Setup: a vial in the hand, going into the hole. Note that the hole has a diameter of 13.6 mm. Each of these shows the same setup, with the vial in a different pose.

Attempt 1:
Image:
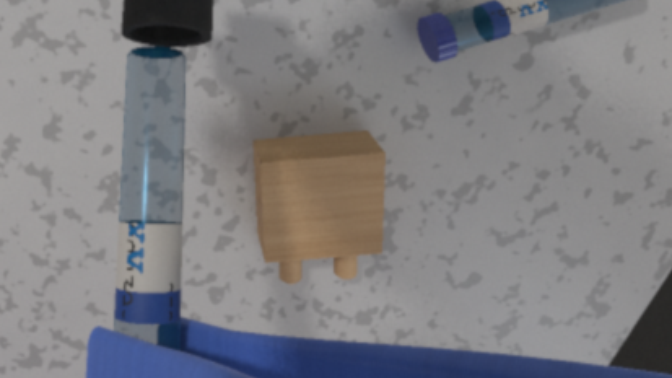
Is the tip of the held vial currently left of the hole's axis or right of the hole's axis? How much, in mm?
Left, 1.9 mm
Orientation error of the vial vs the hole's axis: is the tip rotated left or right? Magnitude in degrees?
Left, 1 degree
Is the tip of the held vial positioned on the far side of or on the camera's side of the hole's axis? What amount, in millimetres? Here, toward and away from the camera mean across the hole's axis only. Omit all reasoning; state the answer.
Far side, 2.3 mm

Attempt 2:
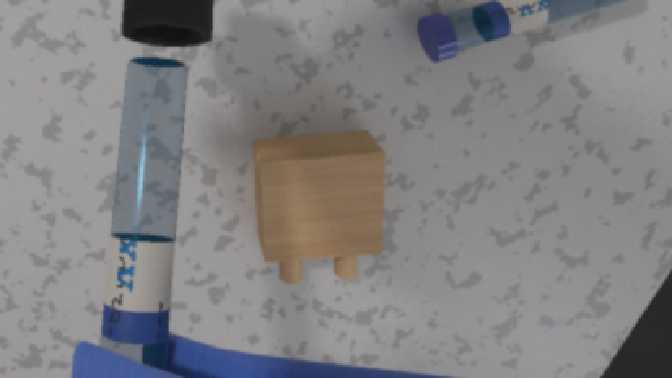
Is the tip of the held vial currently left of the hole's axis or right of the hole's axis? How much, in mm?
Left, 1.4 mm
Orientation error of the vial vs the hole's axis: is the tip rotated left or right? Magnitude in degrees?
Right, 2 degrees
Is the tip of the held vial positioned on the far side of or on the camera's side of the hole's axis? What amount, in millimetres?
Camera's side, 0.9 mm

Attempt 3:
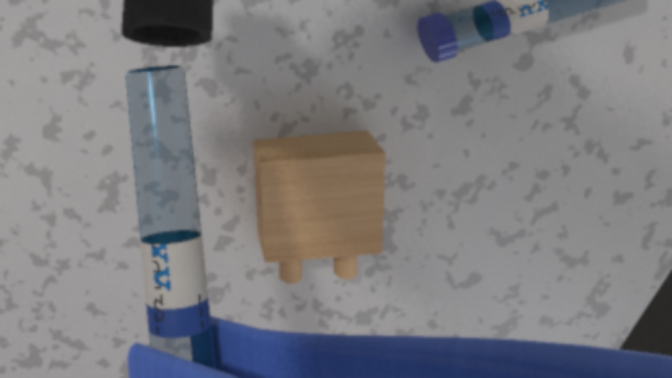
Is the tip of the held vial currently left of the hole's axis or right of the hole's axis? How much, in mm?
Left, 2.1 mm
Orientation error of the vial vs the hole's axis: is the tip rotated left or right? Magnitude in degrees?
Left, 9 degrees
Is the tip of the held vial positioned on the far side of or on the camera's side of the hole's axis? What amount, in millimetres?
Far side, 2.2 mm

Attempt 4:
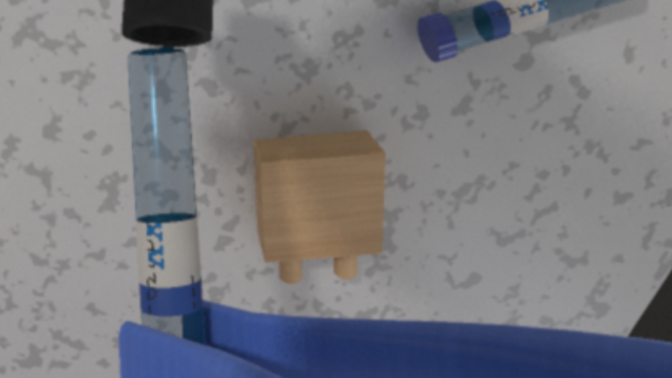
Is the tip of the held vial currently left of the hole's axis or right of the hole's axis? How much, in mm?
Left, 1.9 mm
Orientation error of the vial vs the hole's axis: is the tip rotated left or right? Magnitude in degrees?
Left, 7 degrees
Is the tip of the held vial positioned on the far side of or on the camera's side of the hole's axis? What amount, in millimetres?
Far side, 2.8 mm

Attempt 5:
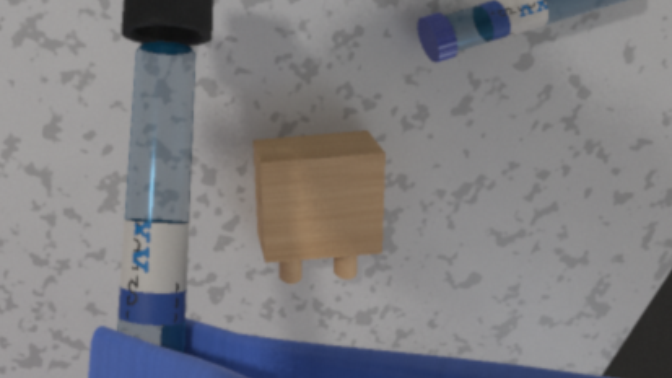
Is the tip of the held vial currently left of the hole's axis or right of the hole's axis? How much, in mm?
0.0 mm
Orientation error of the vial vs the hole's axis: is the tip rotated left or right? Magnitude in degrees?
0 degrees
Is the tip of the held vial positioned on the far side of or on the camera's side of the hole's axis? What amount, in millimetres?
0.0 mm

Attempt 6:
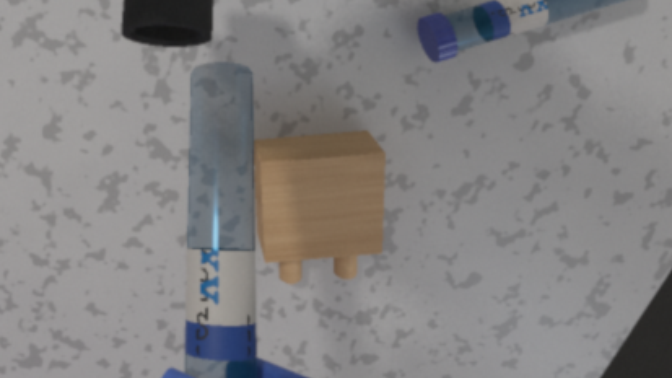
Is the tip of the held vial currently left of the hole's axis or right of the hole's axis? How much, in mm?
Right, 11.4 mm
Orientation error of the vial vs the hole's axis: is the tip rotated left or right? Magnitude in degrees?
Left, 1 degree
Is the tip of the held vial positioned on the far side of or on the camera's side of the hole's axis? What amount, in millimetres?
Camera's side, 1.3 mm

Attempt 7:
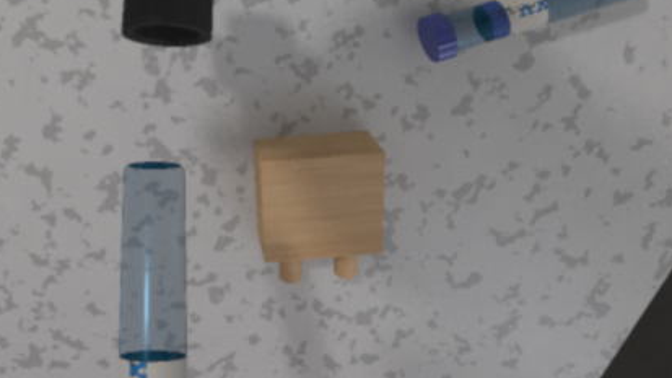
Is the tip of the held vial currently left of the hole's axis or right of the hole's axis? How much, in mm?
Left, 1.1 mm
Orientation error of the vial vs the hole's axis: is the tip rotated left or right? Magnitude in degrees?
Left, 3 degrees
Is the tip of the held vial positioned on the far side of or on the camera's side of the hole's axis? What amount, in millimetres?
Far side, 3.0 mm

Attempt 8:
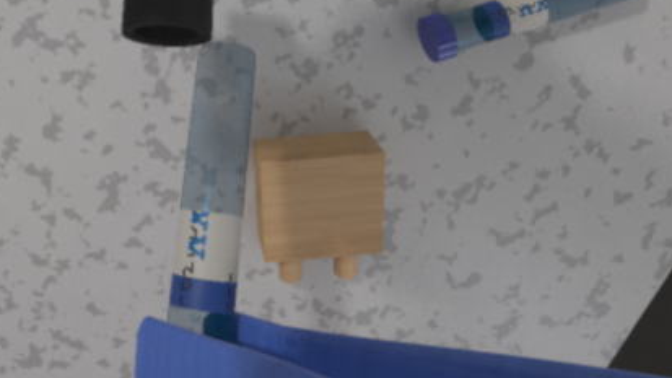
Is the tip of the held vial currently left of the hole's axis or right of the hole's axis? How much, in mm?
Right, 12.8 mm
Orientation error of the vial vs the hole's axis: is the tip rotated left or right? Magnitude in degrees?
Right, 4 degrees
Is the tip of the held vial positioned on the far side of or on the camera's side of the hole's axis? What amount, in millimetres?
Far side, 5.6 mm
